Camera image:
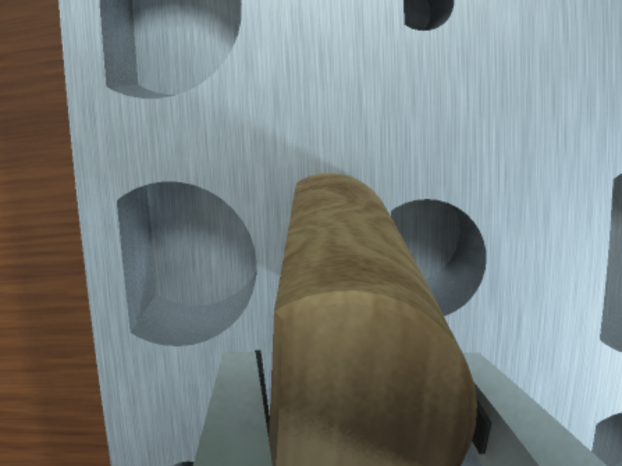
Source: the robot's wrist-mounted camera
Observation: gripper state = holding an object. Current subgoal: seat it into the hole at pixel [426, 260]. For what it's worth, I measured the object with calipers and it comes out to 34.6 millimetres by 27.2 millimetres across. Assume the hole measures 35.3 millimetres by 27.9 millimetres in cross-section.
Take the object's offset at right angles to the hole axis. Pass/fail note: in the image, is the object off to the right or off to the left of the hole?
Off to the left
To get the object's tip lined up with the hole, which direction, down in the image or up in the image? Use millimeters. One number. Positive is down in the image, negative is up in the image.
6.3
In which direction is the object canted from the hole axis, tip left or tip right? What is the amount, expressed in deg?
0°
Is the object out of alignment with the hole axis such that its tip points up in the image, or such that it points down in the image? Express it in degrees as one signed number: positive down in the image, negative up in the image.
0
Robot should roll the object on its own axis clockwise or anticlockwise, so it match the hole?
anticlockwise
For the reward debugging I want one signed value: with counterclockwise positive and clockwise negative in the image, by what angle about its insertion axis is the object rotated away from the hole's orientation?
-4°
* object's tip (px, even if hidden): (329, 233)
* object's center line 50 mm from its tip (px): (334, 281)
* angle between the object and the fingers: 9°
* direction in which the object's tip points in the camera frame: [0.13, -0.37, 0.92]
